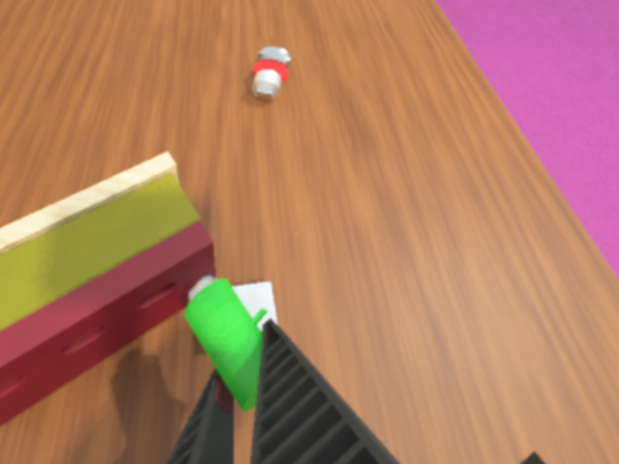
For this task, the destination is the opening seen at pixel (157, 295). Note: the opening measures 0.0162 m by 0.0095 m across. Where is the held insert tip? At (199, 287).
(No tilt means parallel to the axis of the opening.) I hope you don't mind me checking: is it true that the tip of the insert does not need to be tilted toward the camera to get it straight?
No
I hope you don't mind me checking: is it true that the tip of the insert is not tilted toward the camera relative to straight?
Yes
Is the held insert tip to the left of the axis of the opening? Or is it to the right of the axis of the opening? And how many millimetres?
Right, 15.5 mm
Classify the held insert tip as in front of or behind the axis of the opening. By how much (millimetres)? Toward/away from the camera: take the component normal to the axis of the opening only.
In front, 14.3 mm
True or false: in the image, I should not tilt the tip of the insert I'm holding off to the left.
True
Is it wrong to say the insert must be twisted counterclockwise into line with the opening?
Yes
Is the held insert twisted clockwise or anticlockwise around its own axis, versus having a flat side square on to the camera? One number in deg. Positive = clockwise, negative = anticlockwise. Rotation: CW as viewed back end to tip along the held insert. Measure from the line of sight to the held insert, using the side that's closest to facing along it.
-22
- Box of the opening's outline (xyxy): [138, 283, 174, 307]
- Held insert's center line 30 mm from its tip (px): (242, 355)
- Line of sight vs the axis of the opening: 69 degrees
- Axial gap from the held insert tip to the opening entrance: 11.9 mm
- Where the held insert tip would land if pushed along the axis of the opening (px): (185, 262)
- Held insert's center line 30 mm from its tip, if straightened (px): (240, 362)
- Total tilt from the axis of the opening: 11 degrees
